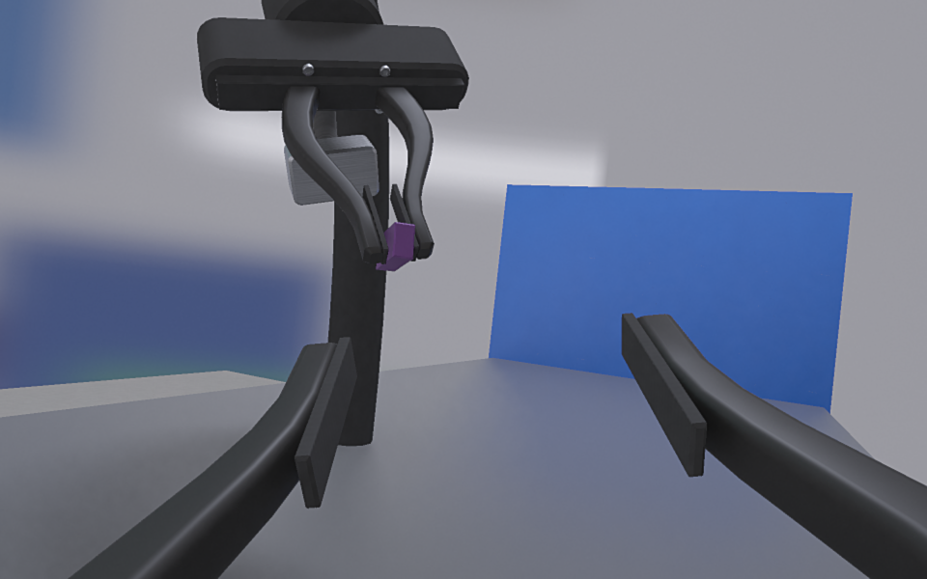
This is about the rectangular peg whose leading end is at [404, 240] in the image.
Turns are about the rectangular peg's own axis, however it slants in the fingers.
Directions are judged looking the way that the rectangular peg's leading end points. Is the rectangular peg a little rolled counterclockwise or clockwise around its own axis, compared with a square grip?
counterclockwise
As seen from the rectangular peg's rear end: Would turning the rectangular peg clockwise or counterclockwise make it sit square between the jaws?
clockwise
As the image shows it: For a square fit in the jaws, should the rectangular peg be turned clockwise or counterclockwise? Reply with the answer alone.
counterclockwise
